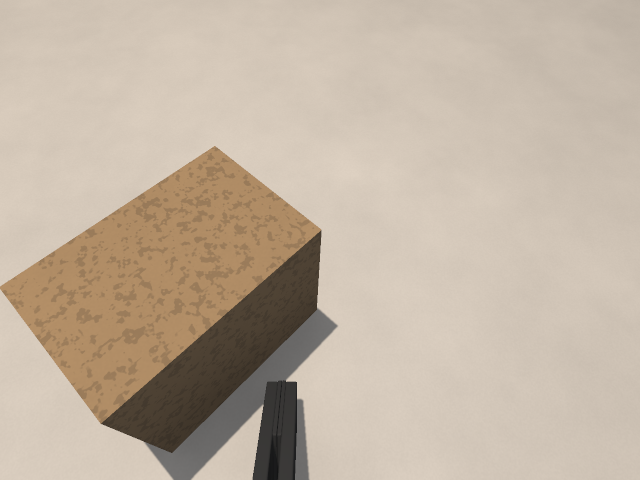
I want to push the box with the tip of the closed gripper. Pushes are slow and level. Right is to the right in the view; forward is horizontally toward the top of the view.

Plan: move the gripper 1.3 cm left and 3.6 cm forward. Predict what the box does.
It slides, and turns counterclockwise by about 25° (seen from above).
